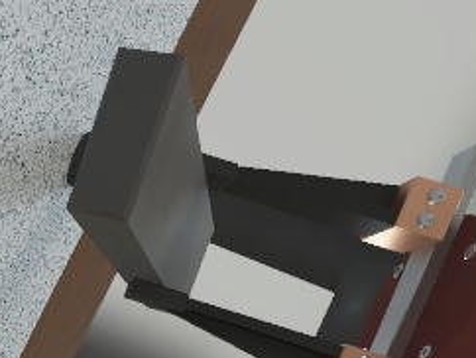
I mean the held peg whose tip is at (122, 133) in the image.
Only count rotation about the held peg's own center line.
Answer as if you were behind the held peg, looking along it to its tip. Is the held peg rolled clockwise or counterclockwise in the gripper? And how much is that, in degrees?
0°
